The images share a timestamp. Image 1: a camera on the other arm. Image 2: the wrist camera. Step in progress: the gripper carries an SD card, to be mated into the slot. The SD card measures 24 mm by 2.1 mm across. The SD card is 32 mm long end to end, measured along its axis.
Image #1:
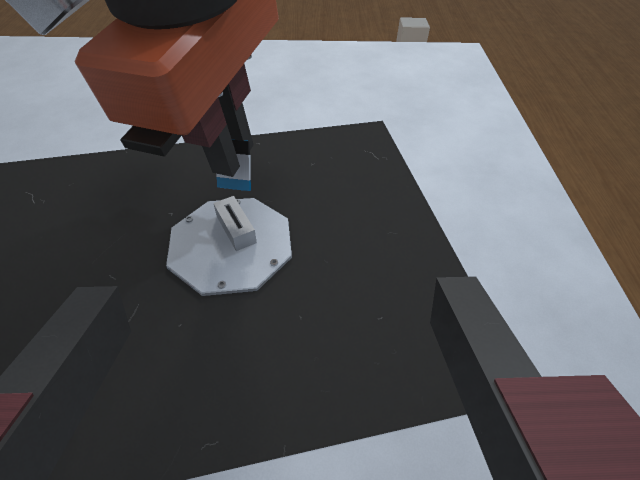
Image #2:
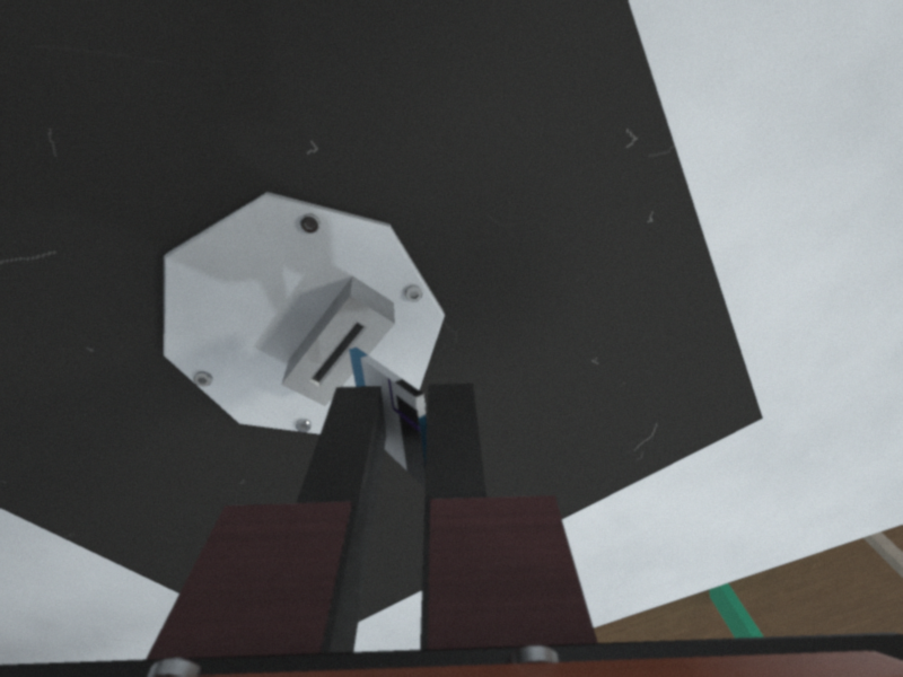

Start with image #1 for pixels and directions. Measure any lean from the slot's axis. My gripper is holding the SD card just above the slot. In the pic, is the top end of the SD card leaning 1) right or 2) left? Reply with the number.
1

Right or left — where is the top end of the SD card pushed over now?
It is pushed over to the right.

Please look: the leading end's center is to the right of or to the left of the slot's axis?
right

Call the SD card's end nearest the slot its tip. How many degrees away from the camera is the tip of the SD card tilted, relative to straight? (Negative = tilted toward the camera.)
-29°

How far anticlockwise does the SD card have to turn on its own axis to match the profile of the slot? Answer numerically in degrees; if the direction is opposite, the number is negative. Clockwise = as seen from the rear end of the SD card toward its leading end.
-41

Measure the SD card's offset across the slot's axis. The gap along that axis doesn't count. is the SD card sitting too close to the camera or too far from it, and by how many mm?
too far from the camera, 6.4 mm

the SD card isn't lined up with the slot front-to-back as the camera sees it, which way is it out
back, away from the camera
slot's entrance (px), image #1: (233, 216)
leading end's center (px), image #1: (233, 189)
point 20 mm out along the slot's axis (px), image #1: (229, 194)
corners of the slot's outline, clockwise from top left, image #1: (225, 205), (228, 204), (242, 226), (238, 228)
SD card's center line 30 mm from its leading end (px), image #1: (232, 142)
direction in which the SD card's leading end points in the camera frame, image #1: [-0.04, 0.94, 0.33]
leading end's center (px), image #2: (359, 388)
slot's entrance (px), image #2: (336, 354)
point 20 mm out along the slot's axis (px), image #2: (331, 397)
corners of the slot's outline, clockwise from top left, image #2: (356, 323), (364, 328), (318, 384), (311, 380)
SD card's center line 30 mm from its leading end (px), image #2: (420, 439)
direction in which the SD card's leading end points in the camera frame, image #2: [-0.59, -0.28, 0.76]
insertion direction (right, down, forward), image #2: [-0.13, -0.52, 0.84]
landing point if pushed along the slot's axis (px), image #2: (361, 351)
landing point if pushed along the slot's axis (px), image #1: (237, 208)

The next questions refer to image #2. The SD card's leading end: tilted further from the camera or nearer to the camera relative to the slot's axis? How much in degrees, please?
further, 16°

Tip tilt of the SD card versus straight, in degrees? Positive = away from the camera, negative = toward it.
+16°
